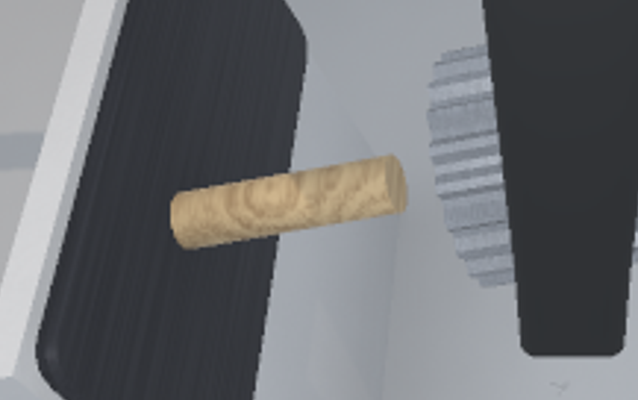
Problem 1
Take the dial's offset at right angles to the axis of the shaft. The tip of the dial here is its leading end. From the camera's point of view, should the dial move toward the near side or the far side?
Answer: Toward the far side.
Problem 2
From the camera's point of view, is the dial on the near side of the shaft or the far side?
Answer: The near side.
